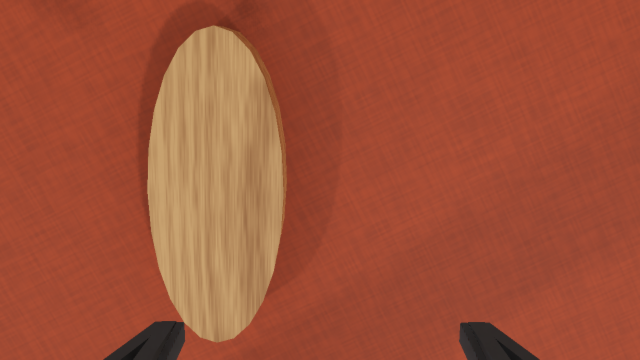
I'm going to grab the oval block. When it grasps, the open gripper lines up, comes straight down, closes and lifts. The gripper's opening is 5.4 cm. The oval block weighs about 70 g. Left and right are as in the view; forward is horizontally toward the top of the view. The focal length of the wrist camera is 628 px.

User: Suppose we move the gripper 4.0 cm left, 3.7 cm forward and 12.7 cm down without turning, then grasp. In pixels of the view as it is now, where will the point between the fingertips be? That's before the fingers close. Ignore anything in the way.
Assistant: [216, 91]

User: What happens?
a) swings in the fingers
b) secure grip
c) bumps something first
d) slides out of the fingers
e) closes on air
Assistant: b
